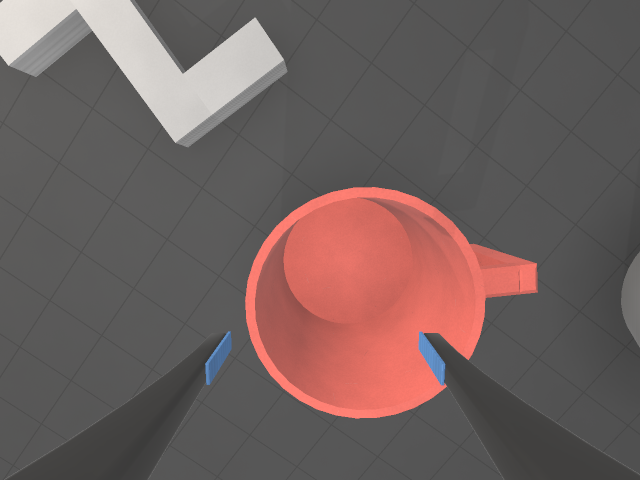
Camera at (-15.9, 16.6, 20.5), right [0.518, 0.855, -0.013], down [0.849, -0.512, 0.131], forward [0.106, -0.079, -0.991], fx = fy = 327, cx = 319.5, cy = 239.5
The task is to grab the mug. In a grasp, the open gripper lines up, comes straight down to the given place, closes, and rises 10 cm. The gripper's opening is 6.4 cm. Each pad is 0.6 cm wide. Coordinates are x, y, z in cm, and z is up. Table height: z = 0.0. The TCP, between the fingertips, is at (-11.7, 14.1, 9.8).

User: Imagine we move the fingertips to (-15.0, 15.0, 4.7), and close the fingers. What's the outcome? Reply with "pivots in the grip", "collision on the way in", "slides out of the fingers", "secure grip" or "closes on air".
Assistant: secure grip

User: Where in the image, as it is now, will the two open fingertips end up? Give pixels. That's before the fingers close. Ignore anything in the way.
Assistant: (239, 230) and (371, 229)

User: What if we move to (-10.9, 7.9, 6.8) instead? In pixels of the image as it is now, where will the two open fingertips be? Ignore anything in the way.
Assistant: (144, 394) and (286, 394)

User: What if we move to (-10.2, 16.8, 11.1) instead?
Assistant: (320, 356) and (533, 357)

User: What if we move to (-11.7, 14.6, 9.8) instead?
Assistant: (243, 333) and (431, 333)

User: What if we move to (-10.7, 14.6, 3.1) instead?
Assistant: (283, 297) and (400, 297)
